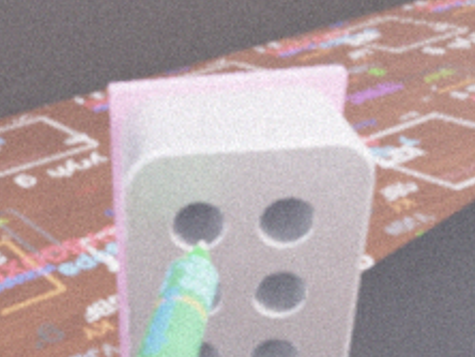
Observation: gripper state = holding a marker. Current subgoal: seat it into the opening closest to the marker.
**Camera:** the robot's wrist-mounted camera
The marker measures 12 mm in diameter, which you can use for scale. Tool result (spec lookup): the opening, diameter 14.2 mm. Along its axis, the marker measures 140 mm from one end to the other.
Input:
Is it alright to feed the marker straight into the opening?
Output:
No. Swing the marker's tail end 15.3 degrees right, pivoting on its leading end. Then slide it straight in.
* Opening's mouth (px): (198, 226)
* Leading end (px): (202, 243)
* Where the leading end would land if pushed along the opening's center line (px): (198, 226)
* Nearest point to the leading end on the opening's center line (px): (202, 244)
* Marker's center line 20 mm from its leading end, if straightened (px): (212, 284)
